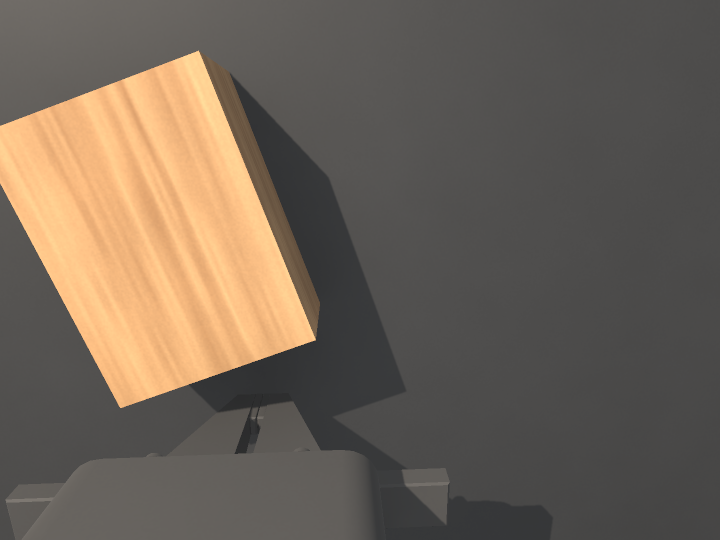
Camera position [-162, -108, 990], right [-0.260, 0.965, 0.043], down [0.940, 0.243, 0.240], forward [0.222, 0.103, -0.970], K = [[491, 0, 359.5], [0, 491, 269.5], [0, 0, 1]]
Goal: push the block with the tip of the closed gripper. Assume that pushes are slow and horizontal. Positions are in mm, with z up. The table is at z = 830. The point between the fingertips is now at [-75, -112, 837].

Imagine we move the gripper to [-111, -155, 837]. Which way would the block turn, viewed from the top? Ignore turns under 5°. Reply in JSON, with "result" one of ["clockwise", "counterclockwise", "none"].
{"result": "clockwise"}
